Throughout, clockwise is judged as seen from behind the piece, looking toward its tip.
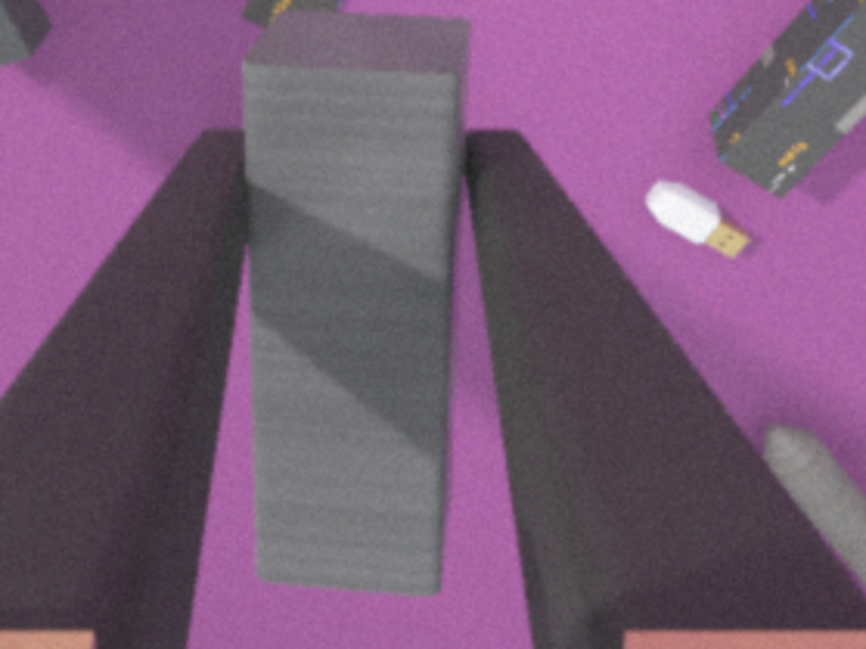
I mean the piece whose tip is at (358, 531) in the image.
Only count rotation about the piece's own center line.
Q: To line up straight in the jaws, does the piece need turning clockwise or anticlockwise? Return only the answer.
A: anticlockwise

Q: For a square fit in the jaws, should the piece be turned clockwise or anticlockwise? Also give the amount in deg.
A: anticlockwise, 7°
